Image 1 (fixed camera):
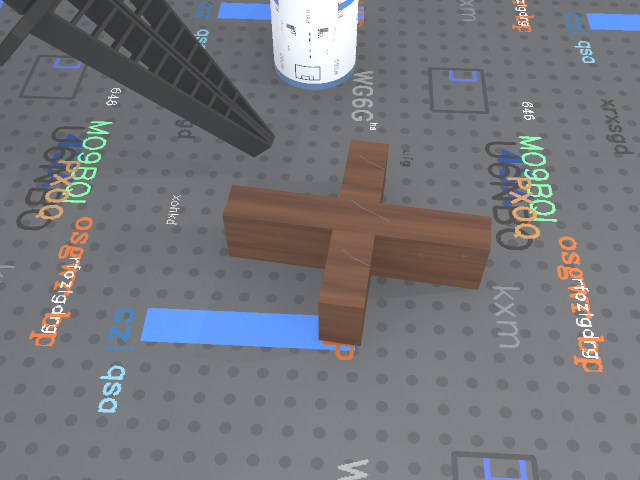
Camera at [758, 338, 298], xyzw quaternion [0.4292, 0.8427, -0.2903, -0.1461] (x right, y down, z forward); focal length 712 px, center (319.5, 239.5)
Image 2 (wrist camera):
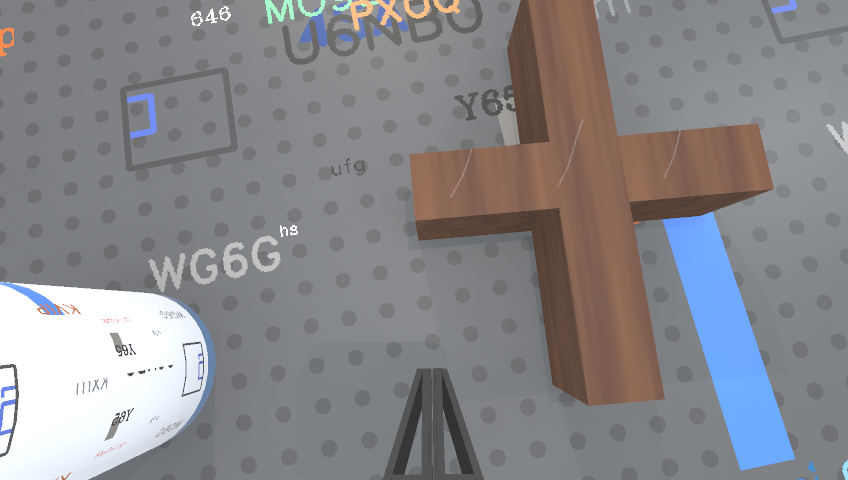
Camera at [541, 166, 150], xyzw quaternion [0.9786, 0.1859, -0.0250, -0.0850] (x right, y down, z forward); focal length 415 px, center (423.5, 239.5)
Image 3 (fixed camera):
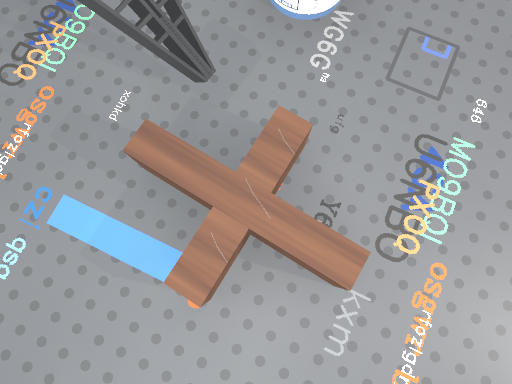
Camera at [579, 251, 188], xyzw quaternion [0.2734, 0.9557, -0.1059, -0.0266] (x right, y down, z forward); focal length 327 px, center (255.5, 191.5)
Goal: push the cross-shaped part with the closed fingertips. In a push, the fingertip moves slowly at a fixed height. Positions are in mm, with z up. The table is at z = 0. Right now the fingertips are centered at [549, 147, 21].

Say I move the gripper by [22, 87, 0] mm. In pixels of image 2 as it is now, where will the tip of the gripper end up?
[594, 150]

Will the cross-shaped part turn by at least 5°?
No.

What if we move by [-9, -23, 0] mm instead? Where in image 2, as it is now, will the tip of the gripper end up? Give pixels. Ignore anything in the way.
[374, 447]

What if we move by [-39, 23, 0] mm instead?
[344, 263]

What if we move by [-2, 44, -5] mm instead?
[475, 249]

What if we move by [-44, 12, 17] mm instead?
[298, 288]
